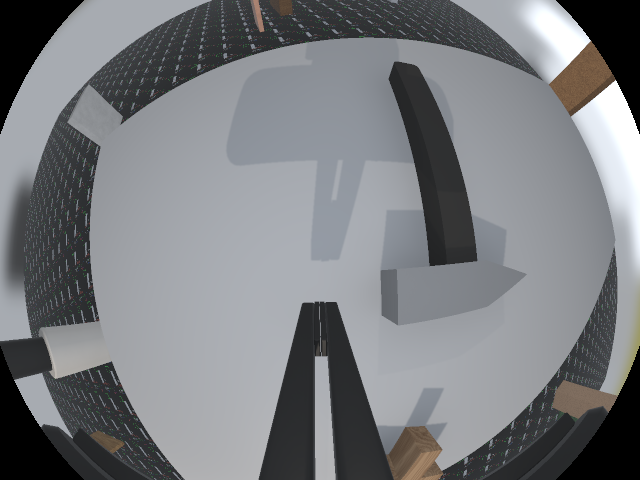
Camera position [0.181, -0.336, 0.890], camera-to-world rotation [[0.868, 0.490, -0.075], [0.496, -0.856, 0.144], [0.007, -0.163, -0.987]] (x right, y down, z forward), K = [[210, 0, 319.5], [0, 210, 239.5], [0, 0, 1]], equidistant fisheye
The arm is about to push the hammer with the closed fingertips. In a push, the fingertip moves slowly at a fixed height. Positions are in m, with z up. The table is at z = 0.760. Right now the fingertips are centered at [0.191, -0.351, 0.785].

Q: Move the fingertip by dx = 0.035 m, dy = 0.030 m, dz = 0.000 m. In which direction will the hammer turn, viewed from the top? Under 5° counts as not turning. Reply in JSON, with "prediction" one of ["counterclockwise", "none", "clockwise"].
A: {"prediction": "none"}
